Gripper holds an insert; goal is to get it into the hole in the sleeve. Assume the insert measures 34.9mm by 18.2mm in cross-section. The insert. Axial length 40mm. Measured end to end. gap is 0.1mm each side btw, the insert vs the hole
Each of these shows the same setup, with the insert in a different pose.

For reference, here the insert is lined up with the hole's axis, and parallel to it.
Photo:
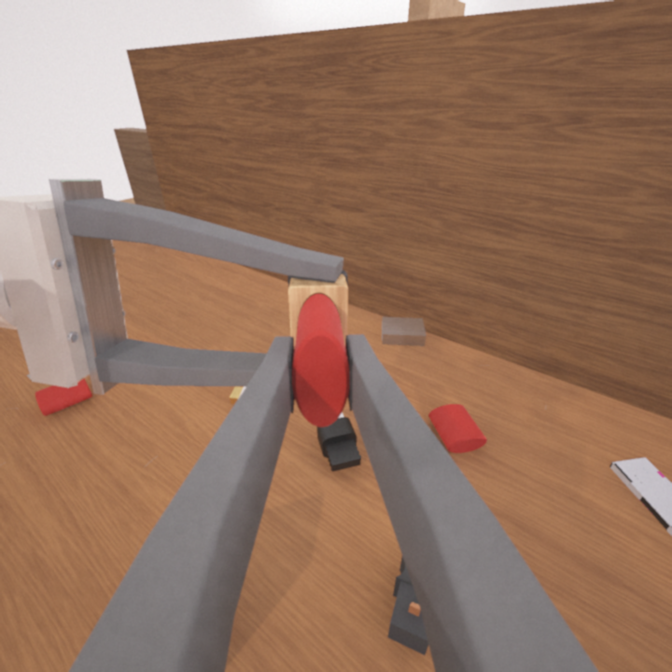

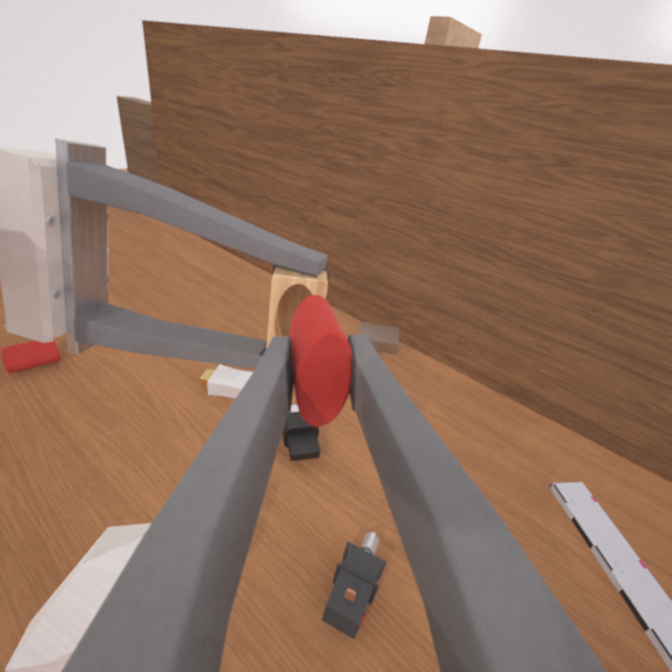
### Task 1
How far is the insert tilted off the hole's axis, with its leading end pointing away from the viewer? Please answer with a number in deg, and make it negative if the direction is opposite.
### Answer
+1.4
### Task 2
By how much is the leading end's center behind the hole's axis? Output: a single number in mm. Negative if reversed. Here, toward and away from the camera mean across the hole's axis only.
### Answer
+0.1
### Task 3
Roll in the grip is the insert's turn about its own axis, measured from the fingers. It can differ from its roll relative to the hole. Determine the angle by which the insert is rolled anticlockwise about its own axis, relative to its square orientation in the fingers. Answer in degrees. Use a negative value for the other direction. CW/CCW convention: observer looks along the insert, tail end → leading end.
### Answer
-8.5
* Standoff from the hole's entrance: 12.6 mm

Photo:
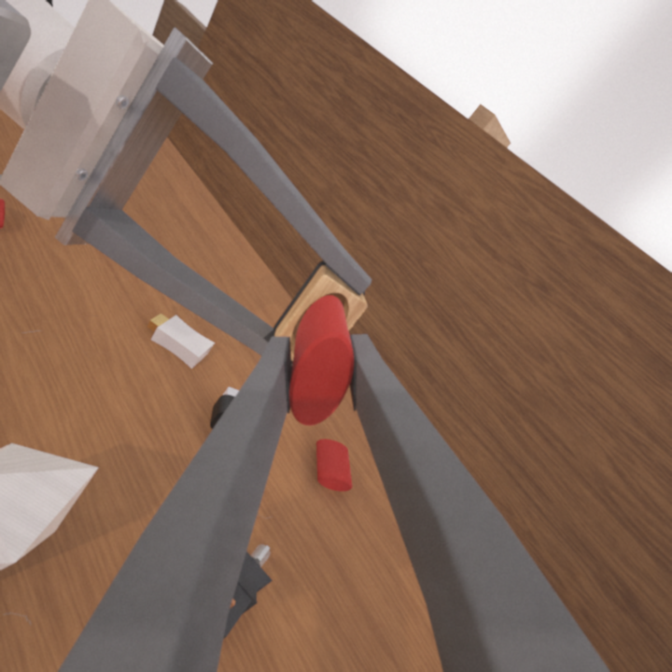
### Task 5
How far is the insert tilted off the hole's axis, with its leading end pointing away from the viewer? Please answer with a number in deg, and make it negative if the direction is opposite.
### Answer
0.0
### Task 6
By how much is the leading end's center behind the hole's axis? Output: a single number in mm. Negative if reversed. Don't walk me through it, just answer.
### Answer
0.0
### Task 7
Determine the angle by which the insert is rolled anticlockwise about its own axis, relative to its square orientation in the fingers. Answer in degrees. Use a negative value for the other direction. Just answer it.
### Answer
-19.1
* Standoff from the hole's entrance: 7.9 mm

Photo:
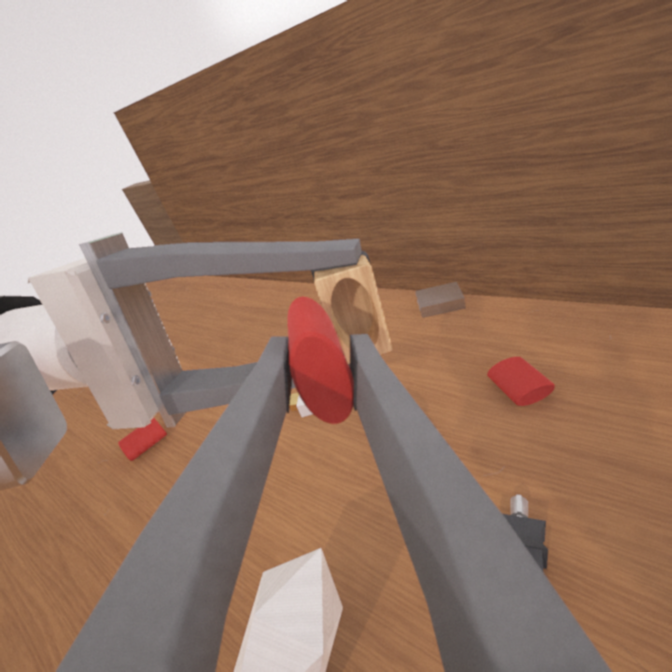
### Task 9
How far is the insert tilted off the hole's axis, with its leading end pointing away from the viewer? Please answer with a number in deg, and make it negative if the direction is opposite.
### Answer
+0.4
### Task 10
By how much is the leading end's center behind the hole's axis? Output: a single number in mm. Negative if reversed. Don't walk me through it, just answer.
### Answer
+3.7
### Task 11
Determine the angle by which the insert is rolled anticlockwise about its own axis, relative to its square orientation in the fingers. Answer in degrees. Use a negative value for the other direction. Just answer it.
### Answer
+17.7
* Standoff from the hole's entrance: 3.7 mm
